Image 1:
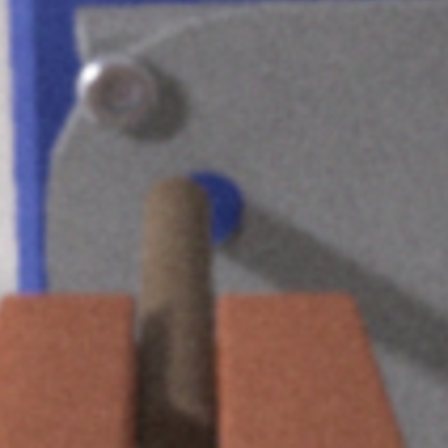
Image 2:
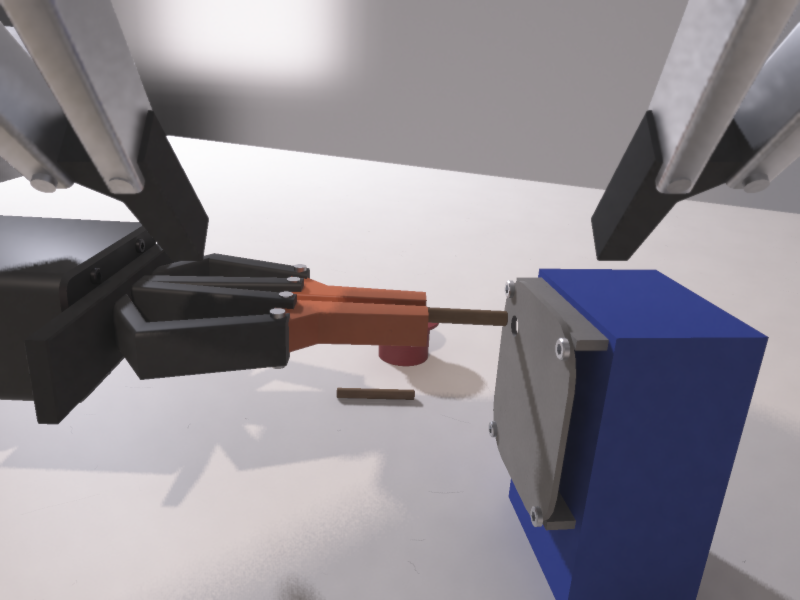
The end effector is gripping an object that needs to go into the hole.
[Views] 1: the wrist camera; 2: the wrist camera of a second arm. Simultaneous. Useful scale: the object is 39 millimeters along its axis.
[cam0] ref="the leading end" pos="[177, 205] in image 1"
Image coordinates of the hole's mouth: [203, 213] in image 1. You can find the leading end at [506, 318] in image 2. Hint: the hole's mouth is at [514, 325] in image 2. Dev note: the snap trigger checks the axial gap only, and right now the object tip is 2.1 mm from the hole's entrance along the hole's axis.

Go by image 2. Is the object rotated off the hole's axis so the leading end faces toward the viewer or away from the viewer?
Toward
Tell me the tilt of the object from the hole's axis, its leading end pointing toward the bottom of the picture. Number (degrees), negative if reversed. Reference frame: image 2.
+2.9
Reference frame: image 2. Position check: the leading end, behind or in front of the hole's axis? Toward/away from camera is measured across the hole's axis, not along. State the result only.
Behind
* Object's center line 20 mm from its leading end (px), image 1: [177, 309]
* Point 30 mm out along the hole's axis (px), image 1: [269, 378]
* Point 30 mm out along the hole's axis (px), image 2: [425, 326]
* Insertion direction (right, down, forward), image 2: [0.99, 0.00, 0.14]
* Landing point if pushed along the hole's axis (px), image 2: [512, 318]
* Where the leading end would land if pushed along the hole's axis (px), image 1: [173, 195]
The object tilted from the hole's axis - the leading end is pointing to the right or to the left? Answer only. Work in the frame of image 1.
Right
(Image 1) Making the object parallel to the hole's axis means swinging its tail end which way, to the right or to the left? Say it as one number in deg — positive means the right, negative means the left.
+7.1
